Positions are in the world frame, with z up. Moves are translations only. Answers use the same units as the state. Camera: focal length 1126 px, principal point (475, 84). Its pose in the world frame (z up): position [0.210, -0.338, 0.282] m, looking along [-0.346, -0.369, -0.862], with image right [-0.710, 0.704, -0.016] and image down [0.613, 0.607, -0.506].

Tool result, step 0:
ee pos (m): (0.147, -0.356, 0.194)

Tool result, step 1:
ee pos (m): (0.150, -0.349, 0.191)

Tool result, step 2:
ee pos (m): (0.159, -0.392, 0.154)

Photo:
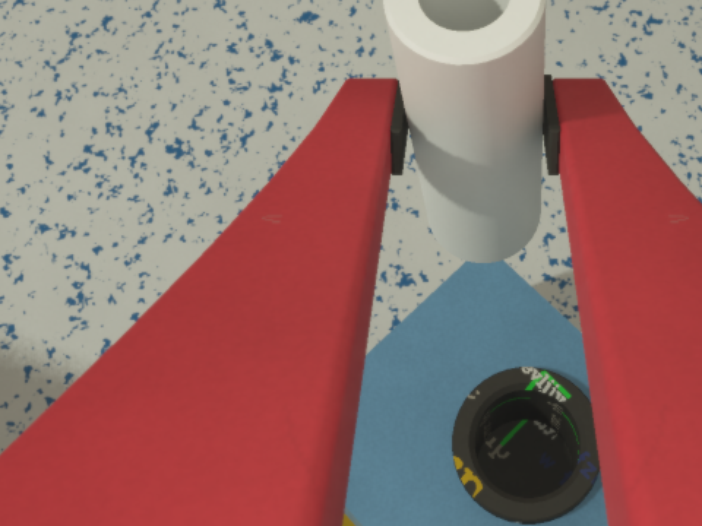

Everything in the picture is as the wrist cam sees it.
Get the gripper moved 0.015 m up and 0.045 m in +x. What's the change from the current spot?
(0.045, 0.000, 0.015)
